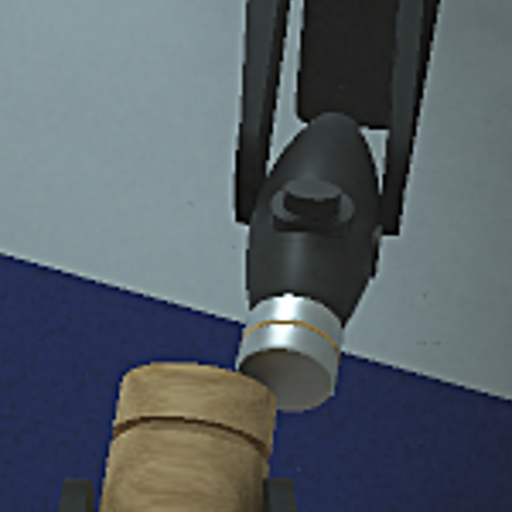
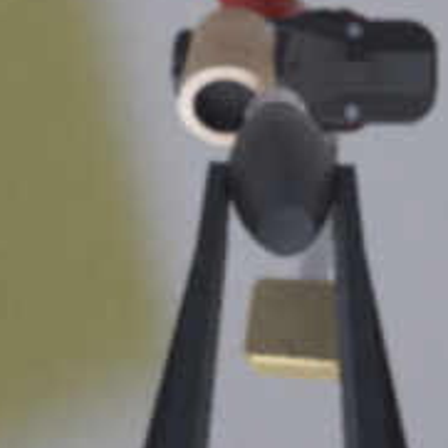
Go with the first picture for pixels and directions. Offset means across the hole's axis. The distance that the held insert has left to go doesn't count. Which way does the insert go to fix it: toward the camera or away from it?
Away from the camera, 1.2 mm.

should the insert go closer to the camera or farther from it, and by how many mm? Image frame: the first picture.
farther from the camera, 1.2 mm

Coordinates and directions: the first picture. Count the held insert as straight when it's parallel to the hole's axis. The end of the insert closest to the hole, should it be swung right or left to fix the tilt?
It should be swung right.

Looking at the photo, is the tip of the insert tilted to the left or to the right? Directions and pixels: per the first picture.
To the left.

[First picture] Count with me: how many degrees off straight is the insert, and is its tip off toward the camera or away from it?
17 degrees, toward the camera.

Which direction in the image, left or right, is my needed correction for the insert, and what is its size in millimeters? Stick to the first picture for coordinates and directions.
Left, 11.0 mm

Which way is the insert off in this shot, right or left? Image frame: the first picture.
It's off to the right.

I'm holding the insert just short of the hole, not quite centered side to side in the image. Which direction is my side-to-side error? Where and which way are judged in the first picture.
Rightward.
